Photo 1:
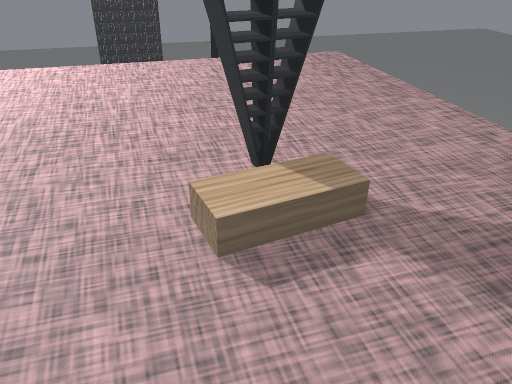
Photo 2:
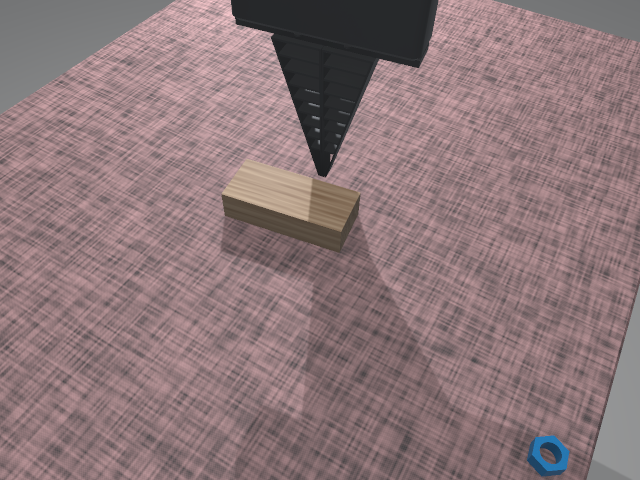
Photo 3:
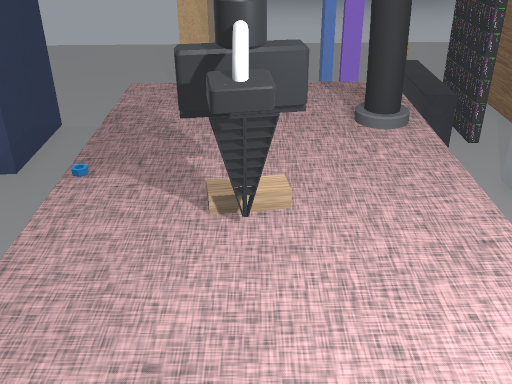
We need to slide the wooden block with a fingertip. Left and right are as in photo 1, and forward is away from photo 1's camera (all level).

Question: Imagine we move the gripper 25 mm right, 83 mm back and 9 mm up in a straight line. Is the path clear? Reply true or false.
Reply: false
